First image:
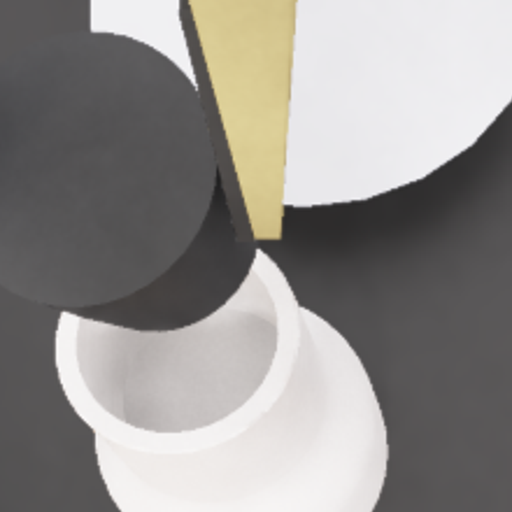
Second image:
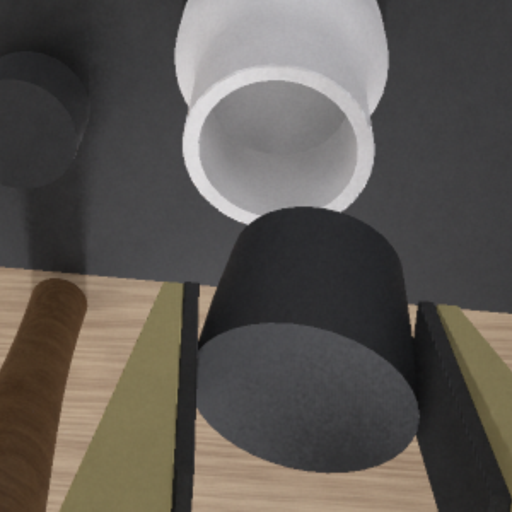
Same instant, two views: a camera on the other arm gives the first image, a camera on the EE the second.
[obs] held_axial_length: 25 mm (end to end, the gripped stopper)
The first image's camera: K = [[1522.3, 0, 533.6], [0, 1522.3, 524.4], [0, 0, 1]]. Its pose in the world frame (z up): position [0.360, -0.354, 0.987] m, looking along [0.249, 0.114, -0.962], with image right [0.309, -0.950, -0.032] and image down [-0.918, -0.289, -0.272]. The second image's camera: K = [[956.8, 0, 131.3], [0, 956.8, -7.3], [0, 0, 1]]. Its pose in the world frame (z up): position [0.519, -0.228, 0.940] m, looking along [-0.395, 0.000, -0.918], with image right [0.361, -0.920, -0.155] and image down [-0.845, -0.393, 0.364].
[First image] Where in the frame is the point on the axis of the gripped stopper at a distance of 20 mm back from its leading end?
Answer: (97, 181)
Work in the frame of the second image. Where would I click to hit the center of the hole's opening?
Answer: (277, 151)
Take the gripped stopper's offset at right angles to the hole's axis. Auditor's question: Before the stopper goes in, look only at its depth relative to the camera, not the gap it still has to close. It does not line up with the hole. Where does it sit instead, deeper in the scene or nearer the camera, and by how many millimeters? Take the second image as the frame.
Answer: Deeper in the scene, 0.8 mm
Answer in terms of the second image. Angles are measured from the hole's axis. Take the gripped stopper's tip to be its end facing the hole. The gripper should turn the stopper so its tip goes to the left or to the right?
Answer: So the tip goes to the left.
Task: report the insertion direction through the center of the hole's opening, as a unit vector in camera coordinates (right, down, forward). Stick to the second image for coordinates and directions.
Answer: [0.16, -0.36, 0.92]
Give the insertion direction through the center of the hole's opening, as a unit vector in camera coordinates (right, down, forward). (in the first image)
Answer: [0.03, 0.27, 0.96]
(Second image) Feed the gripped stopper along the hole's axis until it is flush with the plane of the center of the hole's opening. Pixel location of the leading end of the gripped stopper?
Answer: (312, 155)
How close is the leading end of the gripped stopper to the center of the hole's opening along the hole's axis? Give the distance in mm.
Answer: 35.7 mm
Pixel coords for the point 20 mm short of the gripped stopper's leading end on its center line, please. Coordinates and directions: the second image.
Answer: (303, 372)
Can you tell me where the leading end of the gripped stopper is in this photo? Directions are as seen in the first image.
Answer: (159, 228)
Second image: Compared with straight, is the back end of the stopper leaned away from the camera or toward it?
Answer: Away from the camera
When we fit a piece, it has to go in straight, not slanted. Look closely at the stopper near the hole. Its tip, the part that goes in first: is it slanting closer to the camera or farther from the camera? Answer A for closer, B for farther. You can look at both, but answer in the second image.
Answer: A
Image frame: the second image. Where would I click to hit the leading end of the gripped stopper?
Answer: (316, 269)
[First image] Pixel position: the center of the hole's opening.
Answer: (177, 336)
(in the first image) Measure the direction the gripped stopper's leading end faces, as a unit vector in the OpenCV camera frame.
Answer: [0.12, 0.09, 0.99]
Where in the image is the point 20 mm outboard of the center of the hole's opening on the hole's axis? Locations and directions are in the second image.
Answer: (275, 208)
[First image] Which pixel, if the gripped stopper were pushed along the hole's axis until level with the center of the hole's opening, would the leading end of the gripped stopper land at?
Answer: (221, 335)
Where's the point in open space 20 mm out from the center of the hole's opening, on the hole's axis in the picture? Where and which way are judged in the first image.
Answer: (140, 280)
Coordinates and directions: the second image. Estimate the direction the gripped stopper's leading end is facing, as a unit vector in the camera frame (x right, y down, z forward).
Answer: [0.25, -0.52, 0.82]
